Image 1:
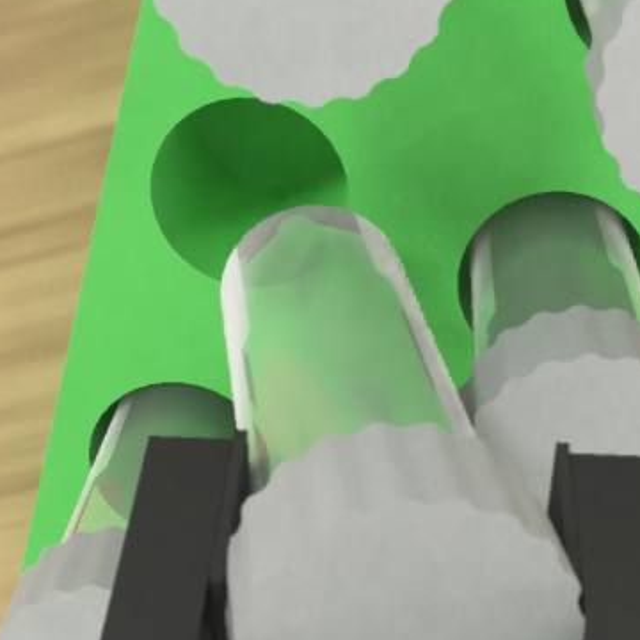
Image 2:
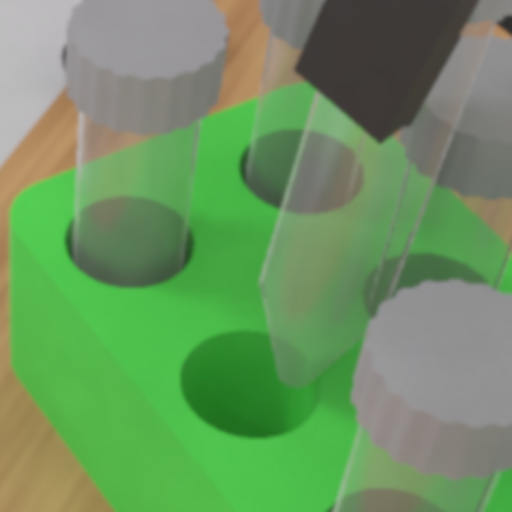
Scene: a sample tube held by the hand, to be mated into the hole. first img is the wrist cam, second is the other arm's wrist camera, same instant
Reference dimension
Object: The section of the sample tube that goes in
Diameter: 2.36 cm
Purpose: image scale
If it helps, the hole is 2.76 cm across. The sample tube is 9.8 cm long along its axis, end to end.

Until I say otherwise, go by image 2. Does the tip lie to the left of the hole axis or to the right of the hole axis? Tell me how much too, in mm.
8.0 mm right
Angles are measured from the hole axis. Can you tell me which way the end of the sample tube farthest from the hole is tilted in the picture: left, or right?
Right
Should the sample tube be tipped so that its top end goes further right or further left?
left
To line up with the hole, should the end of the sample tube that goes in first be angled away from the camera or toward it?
away
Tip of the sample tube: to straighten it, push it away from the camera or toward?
Away
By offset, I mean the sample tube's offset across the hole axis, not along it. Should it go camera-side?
Yes.
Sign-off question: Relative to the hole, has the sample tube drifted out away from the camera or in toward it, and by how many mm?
Out away from the camera, 3.0 mm
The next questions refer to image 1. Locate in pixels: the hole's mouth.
(249,195)
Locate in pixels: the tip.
(297,235)
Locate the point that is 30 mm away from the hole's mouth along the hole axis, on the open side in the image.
(221,278)
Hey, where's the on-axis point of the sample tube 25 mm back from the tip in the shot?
(317,305)
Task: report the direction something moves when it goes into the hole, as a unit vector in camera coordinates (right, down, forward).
[0.02, -0.47, 0.88]
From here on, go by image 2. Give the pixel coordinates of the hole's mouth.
(250,383)
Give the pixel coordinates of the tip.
(293,377)
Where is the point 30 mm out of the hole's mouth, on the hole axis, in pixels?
(271,275)
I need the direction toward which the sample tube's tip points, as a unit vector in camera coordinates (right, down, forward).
[-0.12, 0.70, 0.71]
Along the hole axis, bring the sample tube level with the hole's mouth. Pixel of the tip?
(293,379)
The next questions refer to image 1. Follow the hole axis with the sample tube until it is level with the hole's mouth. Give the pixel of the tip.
(298,233)
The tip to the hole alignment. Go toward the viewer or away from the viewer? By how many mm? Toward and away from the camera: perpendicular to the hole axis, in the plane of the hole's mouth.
3.4 mm toward
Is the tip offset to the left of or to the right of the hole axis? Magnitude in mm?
7.9 mm right
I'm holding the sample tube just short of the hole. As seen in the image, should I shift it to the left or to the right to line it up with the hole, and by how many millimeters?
To the left, 7.9 mm
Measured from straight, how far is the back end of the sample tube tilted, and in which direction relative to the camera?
3°, toward the camera
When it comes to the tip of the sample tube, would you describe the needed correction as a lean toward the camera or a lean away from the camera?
Toward
